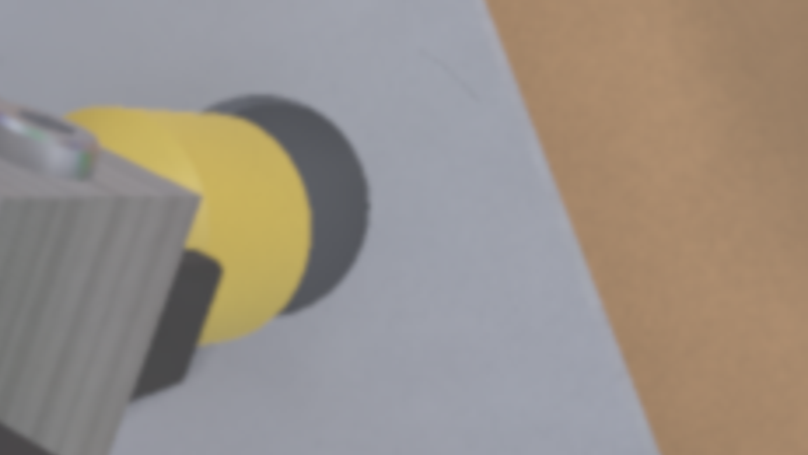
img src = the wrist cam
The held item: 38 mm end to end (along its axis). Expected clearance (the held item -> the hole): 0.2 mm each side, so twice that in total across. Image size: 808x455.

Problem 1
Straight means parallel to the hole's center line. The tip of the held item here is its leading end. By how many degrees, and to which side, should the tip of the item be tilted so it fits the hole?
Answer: 19° to the left
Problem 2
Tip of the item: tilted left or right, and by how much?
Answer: Right by 19°
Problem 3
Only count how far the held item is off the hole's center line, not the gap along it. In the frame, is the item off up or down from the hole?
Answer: down
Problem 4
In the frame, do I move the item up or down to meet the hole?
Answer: up
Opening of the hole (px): (258, 205)
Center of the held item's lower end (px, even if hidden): (211, 227)
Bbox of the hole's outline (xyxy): [150, 94, 369, 318]
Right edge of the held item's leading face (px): (307, 227)
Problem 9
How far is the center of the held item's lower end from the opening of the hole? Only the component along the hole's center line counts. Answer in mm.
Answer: Hard to tell from nearly end-on: about 0 to 11 mm. A look from the side would help.
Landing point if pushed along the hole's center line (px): (223, 227)
